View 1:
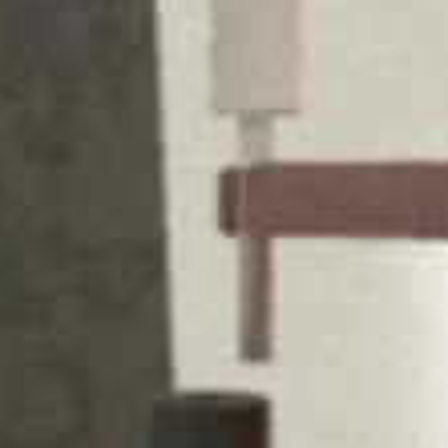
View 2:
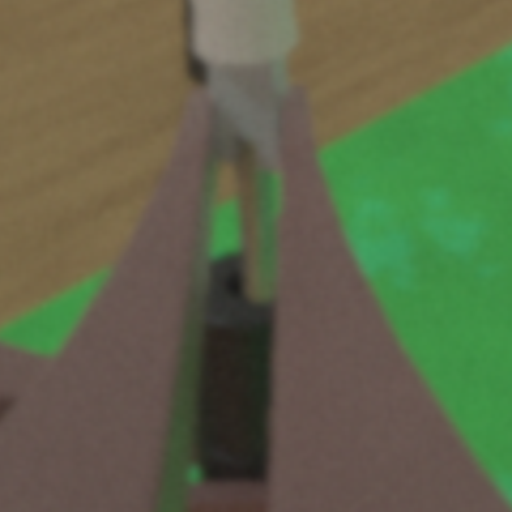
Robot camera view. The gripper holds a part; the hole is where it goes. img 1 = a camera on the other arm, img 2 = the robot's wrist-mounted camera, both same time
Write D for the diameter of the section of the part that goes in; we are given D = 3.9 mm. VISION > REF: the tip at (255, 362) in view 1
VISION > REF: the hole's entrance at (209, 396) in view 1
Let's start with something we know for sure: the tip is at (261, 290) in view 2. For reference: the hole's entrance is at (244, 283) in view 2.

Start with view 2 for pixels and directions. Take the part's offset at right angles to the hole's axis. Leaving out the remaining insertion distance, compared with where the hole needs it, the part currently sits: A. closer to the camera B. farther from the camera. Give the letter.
A
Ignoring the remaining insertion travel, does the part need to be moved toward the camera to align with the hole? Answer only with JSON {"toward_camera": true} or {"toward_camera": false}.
{"toward_camera": false}
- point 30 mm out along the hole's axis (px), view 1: (210, 111)
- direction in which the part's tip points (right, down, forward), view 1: [0.00, 1.00, -0.09]
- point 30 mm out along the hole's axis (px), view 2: (225, 18)
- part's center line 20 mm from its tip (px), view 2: (249, 107)
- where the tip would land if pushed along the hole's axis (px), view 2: (263, 317)
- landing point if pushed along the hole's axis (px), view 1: (255, 391)
